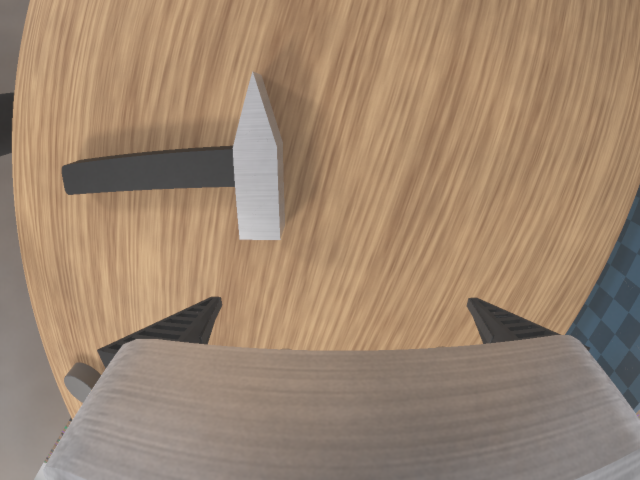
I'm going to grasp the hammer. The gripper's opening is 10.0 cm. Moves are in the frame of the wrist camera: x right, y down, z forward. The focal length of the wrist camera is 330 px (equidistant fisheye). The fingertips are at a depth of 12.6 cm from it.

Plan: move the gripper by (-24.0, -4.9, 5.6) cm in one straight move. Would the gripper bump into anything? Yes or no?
No

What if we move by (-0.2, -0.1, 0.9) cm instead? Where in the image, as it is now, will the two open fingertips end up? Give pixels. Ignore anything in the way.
(223, 294) and (454, 295)

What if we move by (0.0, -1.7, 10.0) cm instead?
(263, 250) and (406, 251)

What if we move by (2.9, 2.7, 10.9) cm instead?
(306, 310) and (439, 309)

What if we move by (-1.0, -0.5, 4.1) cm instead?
(225, 277) and (416, 280)
